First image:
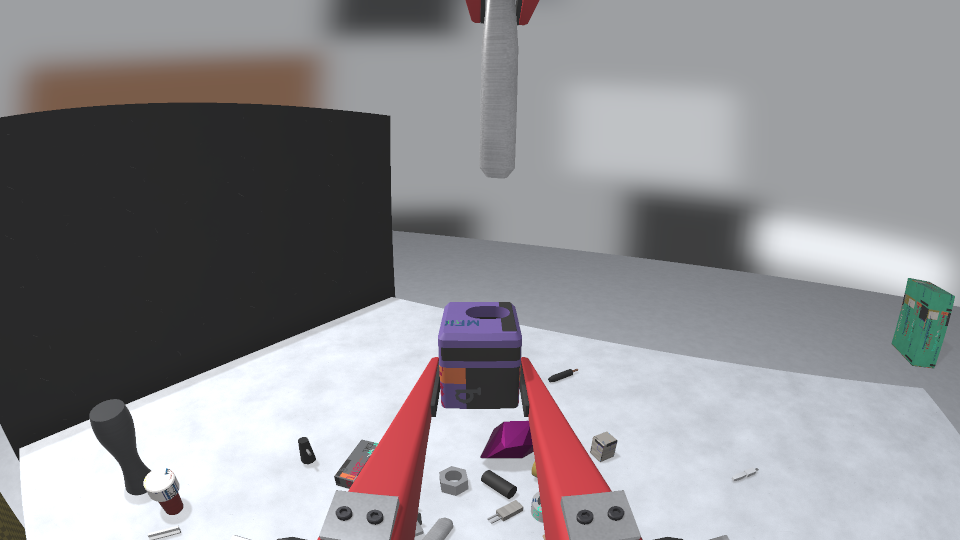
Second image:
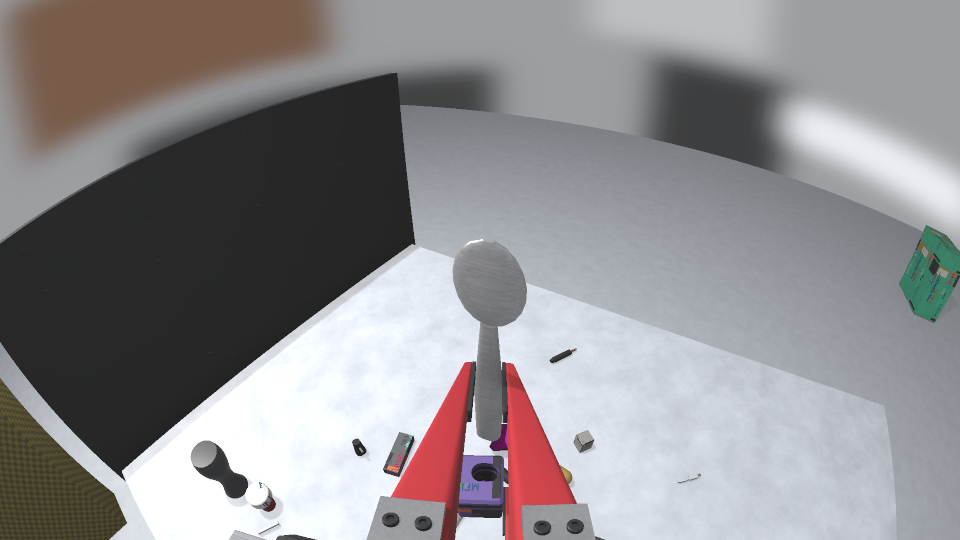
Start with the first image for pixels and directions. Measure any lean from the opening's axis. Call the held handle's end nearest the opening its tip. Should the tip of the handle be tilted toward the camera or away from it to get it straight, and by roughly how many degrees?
Toward the camera, 6.3°

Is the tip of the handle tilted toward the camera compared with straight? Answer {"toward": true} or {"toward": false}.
{"toward": false}

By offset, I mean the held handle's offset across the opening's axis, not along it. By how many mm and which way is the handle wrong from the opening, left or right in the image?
3.5 mm right

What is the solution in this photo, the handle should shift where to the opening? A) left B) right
A

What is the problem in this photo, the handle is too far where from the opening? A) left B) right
B

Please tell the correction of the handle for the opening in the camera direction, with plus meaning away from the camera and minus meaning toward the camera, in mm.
+1.5 mm
